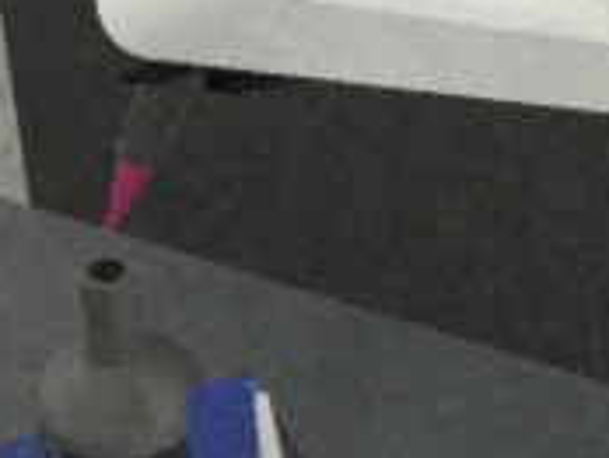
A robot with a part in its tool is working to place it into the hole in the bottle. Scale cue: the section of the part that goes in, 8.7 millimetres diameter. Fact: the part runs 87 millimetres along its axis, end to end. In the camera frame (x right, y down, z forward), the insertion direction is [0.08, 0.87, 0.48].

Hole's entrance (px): [106, 270]
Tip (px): [107, 229]
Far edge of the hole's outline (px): [105, 258]
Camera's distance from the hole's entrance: 34.0 cm
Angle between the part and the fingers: 45°
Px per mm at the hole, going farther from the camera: 2.5
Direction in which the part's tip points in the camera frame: [-0.33, 0.79, 0.52]
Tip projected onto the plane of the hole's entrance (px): [112, 263]
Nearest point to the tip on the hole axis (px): [102, 236]
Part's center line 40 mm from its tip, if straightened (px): [91, 89]

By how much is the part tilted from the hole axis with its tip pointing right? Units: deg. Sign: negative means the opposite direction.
-23

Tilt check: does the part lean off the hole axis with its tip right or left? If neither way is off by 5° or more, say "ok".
Left

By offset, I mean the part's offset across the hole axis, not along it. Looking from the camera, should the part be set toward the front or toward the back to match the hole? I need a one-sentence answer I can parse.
It should be set toward the front.

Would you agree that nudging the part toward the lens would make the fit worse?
No

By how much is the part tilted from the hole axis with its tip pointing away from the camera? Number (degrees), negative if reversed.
7

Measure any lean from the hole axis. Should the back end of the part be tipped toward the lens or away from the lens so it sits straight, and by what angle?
Away from the lens, 7°
